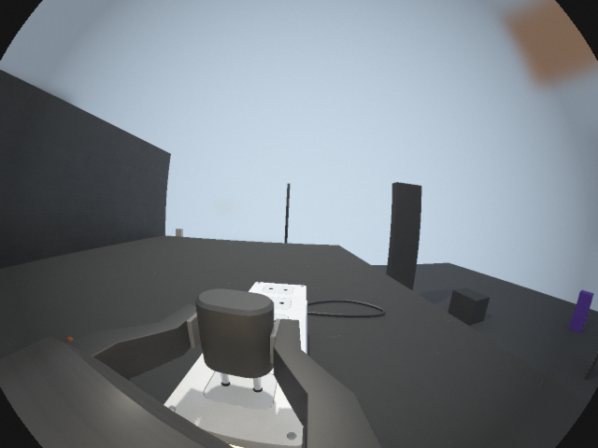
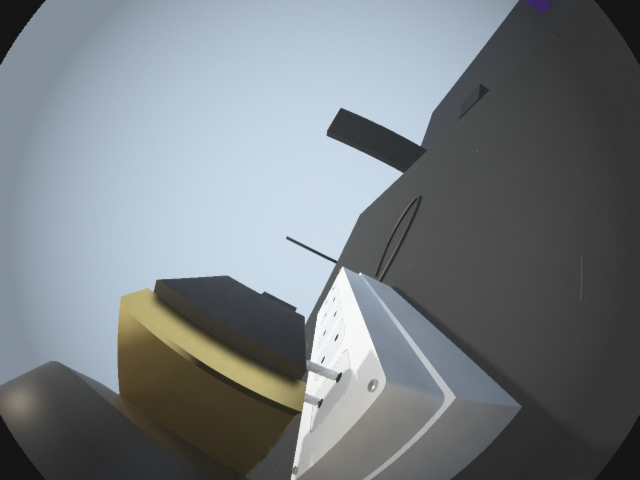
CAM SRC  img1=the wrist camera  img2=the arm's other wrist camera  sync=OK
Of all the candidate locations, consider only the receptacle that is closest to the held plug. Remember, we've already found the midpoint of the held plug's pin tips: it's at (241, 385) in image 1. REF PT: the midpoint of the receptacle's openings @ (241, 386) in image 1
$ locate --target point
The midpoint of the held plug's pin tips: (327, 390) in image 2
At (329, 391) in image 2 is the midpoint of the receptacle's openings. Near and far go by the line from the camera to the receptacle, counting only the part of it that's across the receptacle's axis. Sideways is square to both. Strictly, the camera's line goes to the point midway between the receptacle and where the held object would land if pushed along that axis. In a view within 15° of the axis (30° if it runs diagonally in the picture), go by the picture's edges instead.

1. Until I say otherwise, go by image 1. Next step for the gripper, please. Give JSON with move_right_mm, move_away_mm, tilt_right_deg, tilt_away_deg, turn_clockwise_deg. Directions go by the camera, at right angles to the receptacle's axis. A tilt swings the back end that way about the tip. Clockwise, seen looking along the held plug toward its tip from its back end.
{"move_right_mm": 0.0, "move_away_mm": 0.0, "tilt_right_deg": 0, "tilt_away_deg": 0, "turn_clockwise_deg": -1}
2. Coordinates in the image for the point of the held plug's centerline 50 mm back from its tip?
(234, 311)
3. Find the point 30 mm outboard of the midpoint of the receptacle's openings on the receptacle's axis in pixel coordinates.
(237, 347)
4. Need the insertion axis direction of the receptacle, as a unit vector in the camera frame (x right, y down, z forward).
[-0.05, 1.00, 0.04]
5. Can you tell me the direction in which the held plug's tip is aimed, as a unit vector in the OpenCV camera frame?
[-0.05, 1.00, 0.04]
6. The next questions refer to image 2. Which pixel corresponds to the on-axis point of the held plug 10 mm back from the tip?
(307, 382)
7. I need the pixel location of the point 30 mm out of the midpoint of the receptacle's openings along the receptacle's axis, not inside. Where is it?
(270, 366)
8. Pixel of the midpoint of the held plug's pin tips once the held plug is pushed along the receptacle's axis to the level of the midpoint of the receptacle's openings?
(329, 391)
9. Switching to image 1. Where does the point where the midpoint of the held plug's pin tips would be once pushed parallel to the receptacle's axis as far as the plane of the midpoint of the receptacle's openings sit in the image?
(241, 386)
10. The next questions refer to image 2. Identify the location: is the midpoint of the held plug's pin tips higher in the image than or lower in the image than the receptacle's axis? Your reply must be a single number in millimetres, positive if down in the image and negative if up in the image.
0
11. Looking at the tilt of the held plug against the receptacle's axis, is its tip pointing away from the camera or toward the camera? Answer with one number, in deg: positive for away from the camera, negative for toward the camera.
0
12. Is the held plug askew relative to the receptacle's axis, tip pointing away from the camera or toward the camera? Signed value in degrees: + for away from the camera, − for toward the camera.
0
